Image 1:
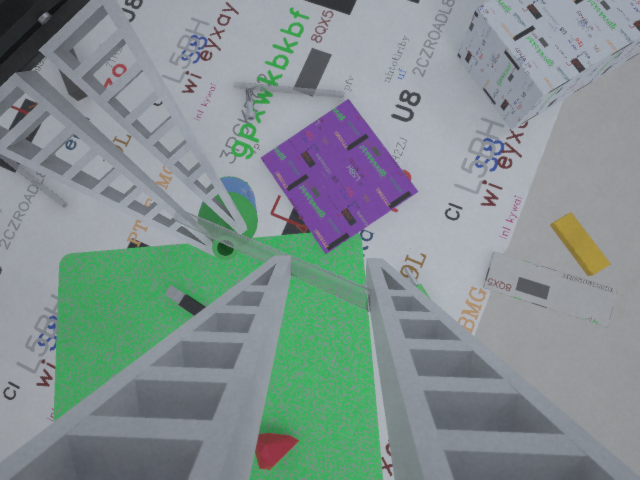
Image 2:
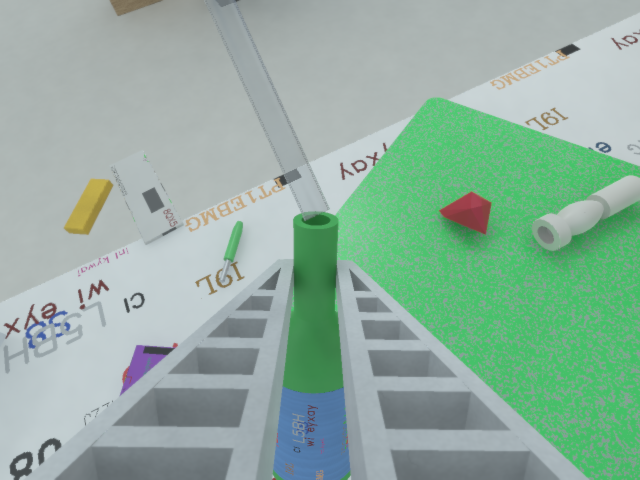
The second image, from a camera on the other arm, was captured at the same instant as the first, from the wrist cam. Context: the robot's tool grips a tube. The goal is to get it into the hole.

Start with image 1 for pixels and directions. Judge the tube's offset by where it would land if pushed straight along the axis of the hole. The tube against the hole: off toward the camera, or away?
toward the camera

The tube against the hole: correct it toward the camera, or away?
away

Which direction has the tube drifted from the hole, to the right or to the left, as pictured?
It has drifted to the left.

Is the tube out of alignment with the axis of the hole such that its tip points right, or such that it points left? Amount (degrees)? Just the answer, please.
33° left
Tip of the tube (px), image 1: (180, 216)
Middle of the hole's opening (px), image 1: (225, 248)
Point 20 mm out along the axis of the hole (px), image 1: (223, 263)
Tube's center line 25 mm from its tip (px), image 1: (209, 229)
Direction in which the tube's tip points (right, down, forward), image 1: [-0.70, -0.25, 0.66]
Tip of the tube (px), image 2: (317, 214)
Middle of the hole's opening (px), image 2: (315, 219)
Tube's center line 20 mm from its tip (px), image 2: (277, 127)
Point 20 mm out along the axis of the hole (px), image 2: (317, 149)
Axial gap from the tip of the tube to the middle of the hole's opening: 12.8 mm
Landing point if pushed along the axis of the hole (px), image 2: (316, 268)
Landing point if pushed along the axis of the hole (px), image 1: (183, 208)
